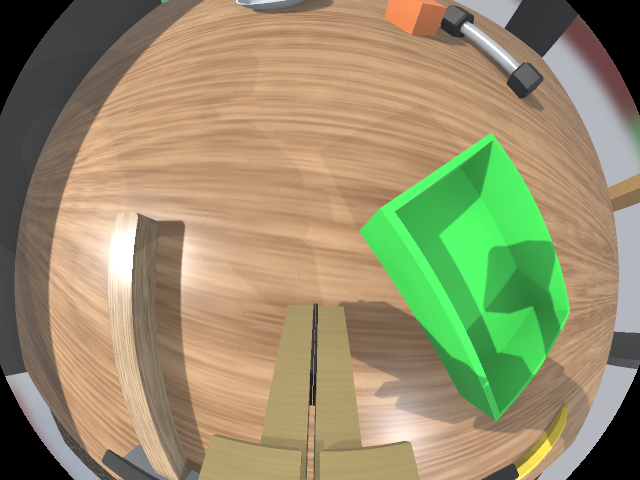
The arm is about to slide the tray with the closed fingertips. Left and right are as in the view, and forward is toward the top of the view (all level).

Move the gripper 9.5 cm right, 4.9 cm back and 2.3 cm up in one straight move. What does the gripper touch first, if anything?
The tray

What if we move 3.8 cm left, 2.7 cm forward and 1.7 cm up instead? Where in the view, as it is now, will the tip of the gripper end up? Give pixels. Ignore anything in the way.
[219, 261]

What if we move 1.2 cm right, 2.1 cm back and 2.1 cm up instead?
[346, 386]

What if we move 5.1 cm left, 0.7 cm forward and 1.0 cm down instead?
[219, 301]

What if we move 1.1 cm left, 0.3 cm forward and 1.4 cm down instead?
[293, 312]
